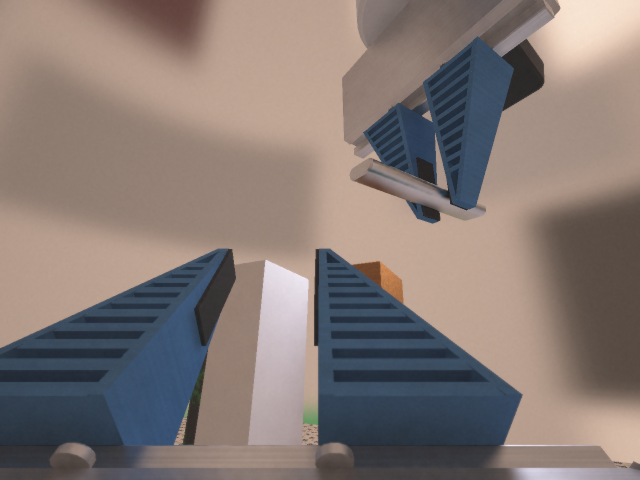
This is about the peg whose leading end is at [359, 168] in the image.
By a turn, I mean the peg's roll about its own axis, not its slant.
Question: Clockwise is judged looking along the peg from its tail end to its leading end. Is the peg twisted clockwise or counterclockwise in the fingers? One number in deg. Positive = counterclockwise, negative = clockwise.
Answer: +4.4

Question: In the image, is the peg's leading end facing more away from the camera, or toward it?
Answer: Toward
